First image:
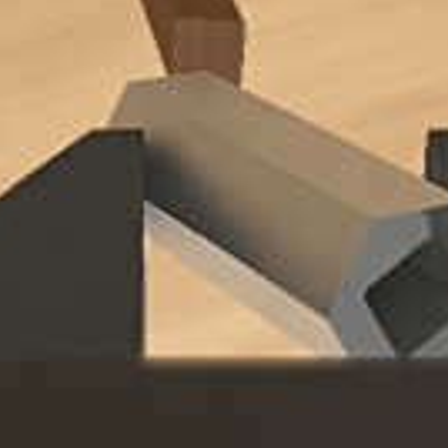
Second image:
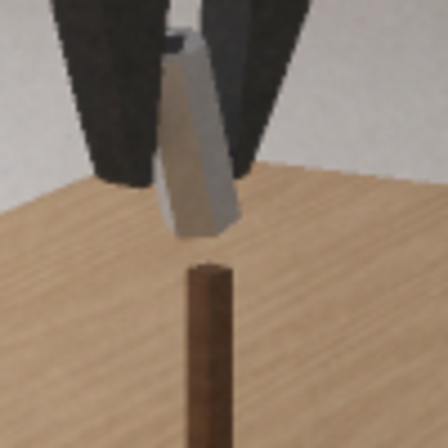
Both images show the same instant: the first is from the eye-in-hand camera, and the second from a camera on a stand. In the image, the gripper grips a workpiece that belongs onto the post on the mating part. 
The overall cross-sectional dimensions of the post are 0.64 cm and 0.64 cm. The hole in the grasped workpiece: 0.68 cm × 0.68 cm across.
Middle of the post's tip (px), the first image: [208, 54]
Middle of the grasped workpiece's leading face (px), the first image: [166, 147]
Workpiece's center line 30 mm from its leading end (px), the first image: [357, 261]
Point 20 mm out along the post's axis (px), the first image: [243, 135]
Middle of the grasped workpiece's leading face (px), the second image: [202, 220]
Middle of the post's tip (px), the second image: [210, 268]
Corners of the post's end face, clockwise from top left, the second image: [185, 268], [209, 262], [235, 268], [210, 275]
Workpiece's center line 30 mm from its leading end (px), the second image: [173, 81]
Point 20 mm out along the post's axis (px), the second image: [211, 162]
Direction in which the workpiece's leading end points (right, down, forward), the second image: [0.07, 0.81, 0.58]
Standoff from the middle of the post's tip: 7 mm
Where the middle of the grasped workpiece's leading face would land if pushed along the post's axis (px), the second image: [202, 258]
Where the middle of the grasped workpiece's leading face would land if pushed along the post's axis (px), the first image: [156, 117]
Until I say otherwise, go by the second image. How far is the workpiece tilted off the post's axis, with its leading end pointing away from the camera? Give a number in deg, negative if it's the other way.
18
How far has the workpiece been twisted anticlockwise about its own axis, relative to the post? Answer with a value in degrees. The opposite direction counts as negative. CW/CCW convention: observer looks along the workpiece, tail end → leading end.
34
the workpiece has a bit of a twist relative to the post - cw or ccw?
ccw
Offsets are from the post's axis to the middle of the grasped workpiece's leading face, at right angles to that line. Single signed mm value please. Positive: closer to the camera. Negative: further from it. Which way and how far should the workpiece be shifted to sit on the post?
7
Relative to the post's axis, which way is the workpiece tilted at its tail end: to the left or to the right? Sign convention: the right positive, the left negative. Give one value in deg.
-10
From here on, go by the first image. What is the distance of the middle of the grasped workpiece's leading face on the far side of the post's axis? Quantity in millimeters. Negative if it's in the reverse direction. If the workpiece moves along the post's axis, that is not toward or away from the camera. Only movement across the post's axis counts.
4
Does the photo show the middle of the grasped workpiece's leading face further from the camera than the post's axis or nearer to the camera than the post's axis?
Further
